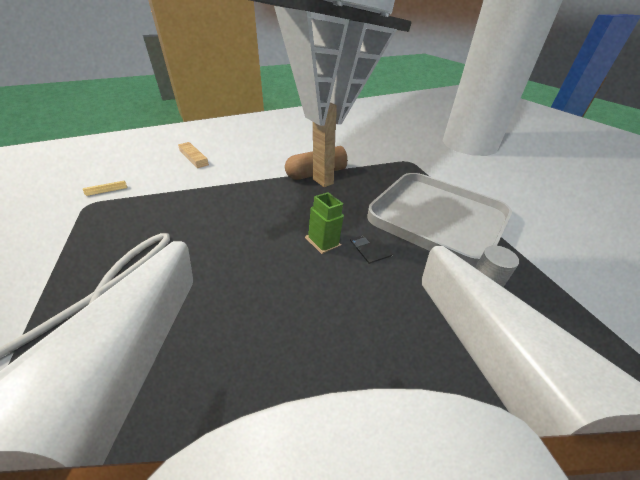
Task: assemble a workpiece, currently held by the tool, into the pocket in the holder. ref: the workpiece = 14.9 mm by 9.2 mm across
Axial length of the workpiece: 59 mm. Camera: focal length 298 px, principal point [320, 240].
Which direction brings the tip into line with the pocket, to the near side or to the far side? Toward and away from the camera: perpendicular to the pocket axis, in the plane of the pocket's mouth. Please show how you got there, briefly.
Tip at [323, 181], pocket at [328, 200]
Gap along the axis ≈ 12.2 mm
Pushed straight in, it lands at [321, 194]
Its miss has a component of 4.3 px to the far side
Scale that way ≈ 0.62 px/mm
Offset = 4.3 / 0.62 = 6.9 mm
So: near side
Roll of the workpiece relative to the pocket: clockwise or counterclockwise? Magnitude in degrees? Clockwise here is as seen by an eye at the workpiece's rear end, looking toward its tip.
0 deg
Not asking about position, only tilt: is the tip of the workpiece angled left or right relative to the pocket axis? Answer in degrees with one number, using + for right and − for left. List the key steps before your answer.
Tip at [323, 181]
30 mm back along its center line: [323, 145]
If it were straight, that would be at [327, 144]
The difference has a component of 3.5 px left
At about 1.37 px/mm, that's 3.5 / 1.37 = 2.6 mm
Its rear end leans asin(2.6 / 30) = 5° that way, so its tip points right
So: 5
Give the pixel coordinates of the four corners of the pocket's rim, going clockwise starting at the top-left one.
[316, 196], [327, 193], [340, 203], [329, 207]
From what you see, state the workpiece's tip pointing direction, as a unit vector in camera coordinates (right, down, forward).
[0.00, 0.74, 0.67]
